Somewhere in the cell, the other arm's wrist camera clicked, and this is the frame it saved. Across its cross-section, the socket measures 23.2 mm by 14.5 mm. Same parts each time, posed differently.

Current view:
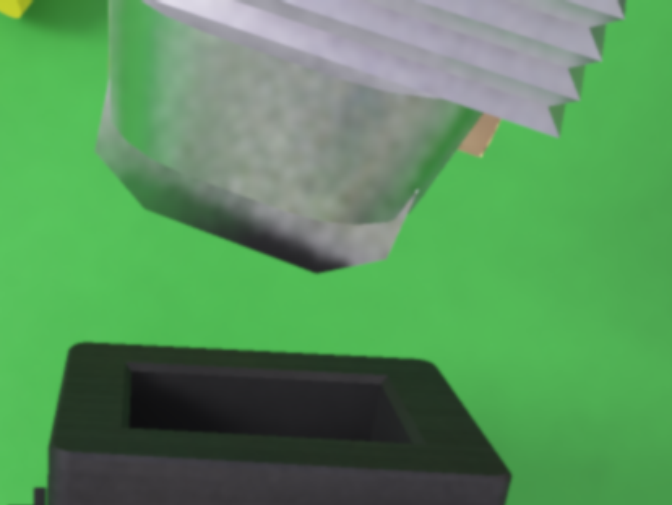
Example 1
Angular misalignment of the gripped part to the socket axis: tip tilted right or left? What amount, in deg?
12° left
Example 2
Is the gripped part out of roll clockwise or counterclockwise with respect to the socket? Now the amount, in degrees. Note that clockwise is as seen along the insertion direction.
17° clockwise
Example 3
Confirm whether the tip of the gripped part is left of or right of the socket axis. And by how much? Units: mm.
3.2 mm left
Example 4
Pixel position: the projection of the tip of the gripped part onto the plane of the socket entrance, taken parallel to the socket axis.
(225, 398)

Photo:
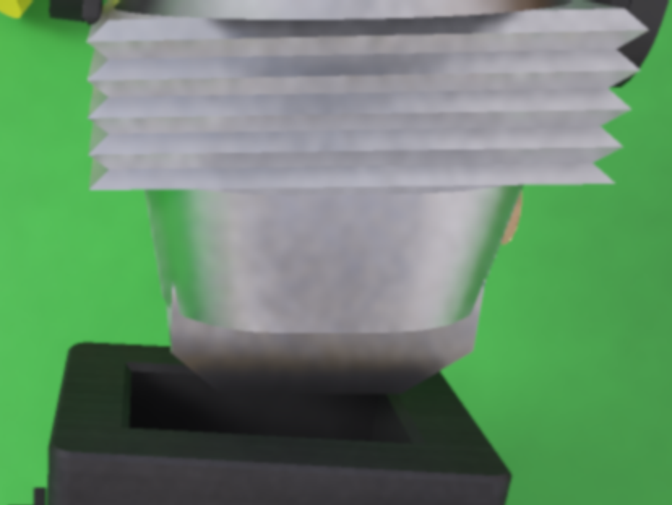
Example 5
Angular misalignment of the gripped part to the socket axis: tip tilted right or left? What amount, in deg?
2° right
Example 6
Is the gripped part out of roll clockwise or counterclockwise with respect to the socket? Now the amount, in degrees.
1° counterclockwise
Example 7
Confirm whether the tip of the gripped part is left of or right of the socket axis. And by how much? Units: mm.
3.0 mm right
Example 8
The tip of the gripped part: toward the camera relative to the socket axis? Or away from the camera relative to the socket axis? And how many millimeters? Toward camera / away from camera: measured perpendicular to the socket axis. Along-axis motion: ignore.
1.3 mm toward
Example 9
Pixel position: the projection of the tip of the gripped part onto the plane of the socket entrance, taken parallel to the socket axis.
(297, 408)

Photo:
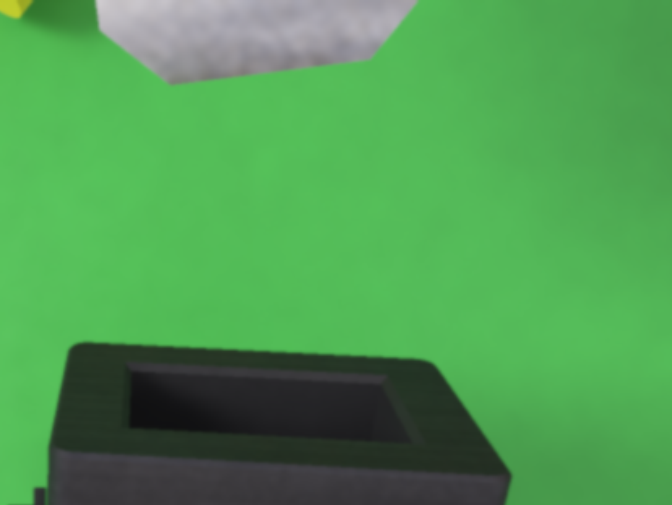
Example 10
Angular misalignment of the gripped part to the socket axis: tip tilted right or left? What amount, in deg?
10° right
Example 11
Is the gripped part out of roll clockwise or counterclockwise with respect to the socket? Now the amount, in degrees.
11° clockwise
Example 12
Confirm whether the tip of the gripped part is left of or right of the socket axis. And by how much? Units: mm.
2.3 mm left
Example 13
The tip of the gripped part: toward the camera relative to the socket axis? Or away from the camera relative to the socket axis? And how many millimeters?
0.2 mm away
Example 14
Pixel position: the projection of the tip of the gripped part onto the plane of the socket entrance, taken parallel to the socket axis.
(236, 396)

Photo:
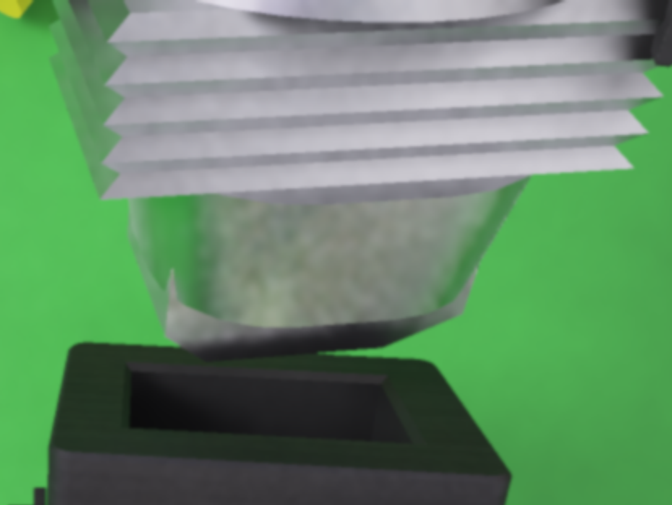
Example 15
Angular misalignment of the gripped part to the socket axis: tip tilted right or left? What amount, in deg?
3° left
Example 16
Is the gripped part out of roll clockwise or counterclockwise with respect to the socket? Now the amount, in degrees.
13° counterclockwise
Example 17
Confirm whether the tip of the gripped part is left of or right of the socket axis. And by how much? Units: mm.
0.4 mm right
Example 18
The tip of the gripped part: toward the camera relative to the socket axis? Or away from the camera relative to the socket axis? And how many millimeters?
3.1 mm toward
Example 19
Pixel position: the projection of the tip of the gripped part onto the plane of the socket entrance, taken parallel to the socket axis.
(266, 413)

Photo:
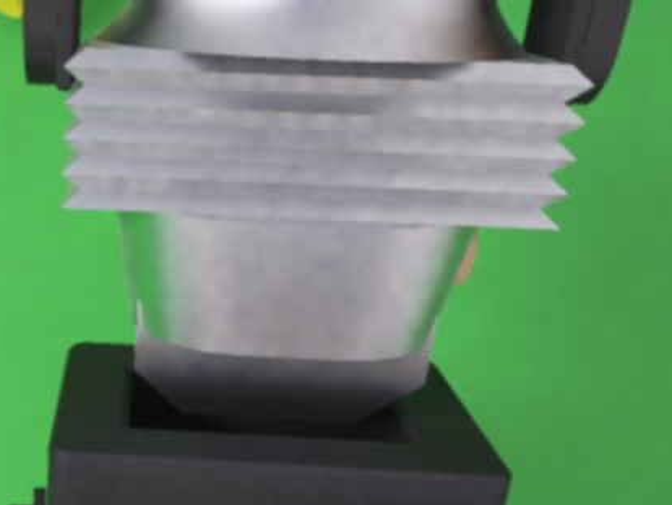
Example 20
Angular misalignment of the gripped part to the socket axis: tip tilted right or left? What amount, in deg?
0°
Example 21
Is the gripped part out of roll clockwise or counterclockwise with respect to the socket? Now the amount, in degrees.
0°
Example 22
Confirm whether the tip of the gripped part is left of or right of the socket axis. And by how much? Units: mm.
0.0 mm
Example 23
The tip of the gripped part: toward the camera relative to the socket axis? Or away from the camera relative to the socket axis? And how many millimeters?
0.0 mm
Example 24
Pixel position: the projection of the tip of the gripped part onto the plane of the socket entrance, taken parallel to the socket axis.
(263, 399)

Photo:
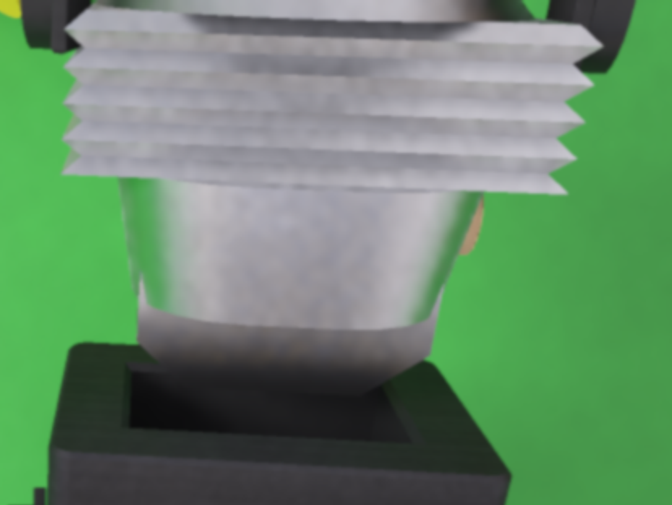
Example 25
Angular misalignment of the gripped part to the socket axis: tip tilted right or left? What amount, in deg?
0°
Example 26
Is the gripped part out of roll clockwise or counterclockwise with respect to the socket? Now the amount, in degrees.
0°
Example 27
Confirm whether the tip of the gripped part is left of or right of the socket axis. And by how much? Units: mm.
0.0 mm
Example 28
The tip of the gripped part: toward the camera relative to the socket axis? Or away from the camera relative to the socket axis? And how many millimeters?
0.1 mm toward
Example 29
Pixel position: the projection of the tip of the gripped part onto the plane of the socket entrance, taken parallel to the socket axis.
(263, 400)

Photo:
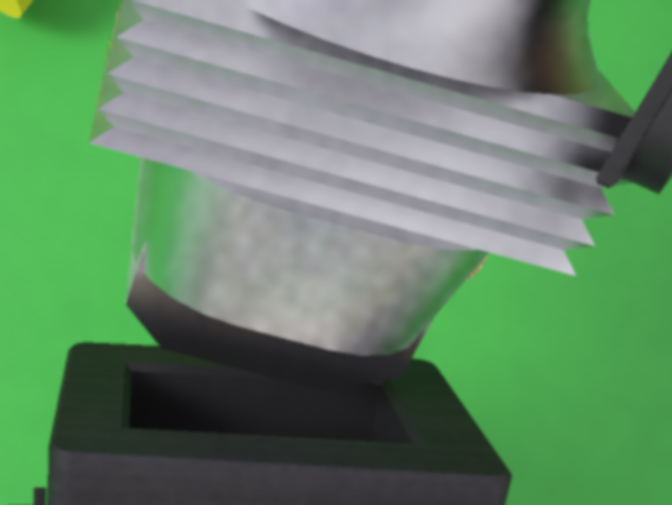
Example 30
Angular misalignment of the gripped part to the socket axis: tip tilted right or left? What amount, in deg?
14° left
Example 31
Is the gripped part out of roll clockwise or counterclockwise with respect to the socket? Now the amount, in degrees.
0°
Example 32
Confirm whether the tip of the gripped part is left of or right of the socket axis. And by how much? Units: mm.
2.4 mm left
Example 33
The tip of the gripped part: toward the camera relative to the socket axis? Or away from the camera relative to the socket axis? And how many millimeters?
1.2 mm away
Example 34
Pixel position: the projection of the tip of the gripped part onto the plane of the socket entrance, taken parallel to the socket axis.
(236, 392)

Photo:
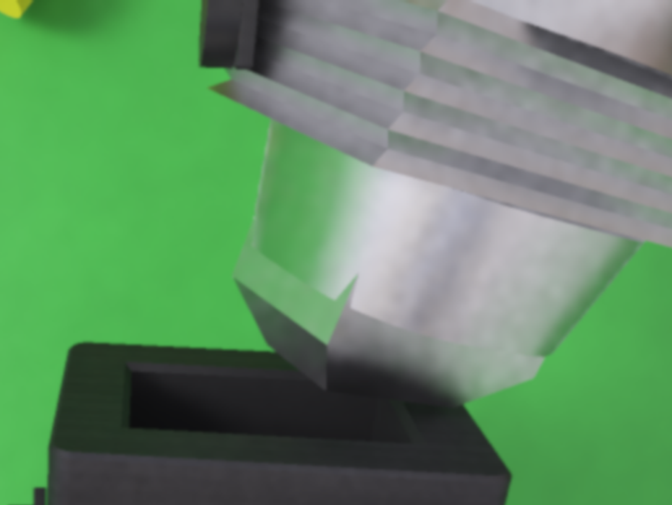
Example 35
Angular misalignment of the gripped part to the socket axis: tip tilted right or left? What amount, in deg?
15° left
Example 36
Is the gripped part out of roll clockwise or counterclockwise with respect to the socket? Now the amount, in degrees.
28° counterclockwise
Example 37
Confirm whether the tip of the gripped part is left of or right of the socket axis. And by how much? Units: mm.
7.8 mm right
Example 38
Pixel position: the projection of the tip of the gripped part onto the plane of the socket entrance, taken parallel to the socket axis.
(355, 403)
